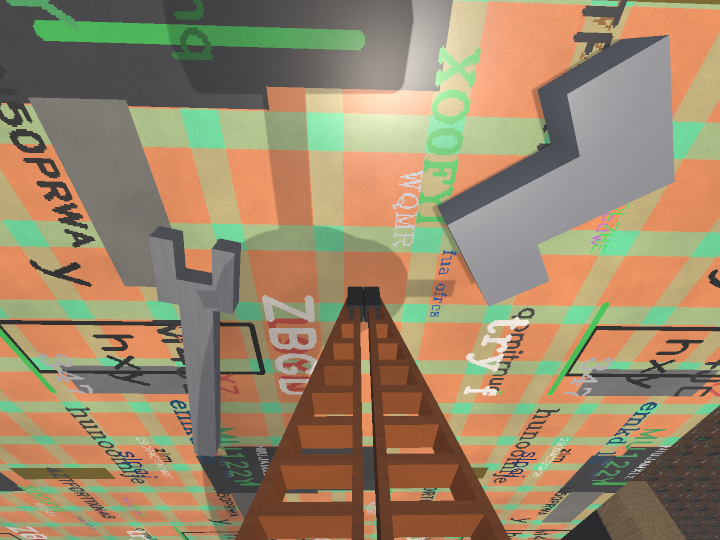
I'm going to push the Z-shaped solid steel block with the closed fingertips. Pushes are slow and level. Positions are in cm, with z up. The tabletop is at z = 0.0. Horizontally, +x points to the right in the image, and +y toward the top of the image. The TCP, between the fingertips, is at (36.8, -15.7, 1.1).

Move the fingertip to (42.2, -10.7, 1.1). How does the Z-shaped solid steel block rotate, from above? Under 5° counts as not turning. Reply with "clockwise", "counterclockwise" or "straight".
clockwise

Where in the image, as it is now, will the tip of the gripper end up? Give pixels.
(503, 191)

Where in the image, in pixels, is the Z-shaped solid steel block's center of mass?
(544, 195)

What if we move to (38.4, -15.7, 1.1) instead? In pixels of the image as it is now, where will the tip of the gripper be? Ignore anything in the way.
(395, 295)

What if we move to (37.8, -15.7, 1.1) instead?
(383, 295)
